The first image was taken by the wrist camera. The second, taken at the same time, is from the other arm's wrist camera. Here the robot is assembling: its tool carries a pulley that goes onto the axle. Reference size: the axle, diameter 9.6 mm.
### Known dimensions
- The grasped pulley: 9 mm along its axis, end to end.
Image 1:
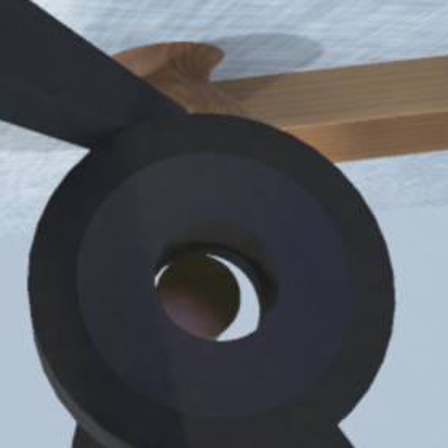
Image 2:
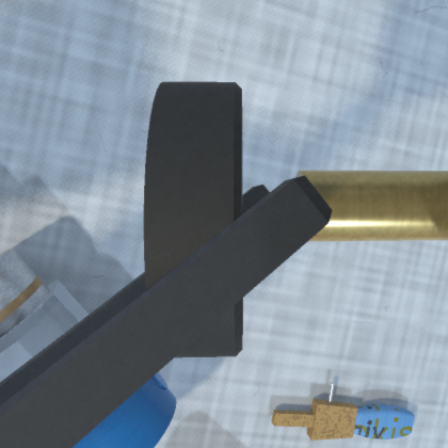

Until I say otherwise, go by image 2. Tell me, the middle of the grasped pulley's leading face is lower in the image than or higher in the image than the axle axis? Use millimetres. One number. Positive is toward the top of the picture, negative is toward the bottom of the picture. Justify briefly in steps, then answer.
Leading end at (242, 218), axle at (299, 205)
Gap along the axis ≈ 7.7 mm
Pushed straight on, it lands at (302, 218)
Its miss has a component of 12.1 px toward the bottom of the picture
Scale that way ≈ 7.66 px/mm
Offset = 12.1 / 7.66 = 1.6 mm
So: -1.6

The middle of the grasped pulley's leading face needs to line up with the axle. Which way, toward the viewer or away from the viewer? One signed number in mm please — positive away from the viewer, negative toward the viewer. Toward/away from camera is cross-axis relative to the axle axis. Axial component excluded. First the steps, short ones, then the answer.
Image 2: leading end at (242, 218), axle at (299, 205)
Image 1: leading end at (203, 308), axle at (198, 295)
Let g be the gap along the axis, d the offset away from image 2's camera, and s the offset downward in image 2
s ≈ 1.6 mm
In image 2 it looks 7.2 mm out along the axis: 0.99 g + 0.16 d = 7.2
In image 1 it looks 1.1 mm across the axis (right is positive): -0.75 d - 0.66 s = 1.1
Solving: g = 7.7 mm, d = -2.9 mm
So: 2.9

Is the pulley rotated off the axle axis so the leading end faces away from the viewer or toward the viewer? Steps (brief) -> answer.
If it were straight, the pulley would be seen about 86° from end-on
It's seen about 90° from end-on
Its rear end leans 90 - 86 = 4° away from the viewer, so its leading end points toward the viewer
So: toward
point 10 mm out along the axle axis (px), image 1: (214, 272)
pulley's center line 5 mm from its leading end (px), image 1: (210, 293)
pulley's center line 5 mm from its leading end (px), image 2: (202, 218)
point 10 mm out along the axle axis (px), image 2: (223, 206)
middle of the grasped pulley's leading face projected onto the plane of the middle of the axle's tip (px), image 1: (191, 323)

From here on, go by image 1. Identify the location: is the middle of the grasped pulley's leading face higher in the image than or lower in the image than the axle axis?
lower

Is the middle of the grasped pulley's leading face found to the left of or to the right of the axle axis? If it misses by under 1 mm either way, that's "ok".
ok
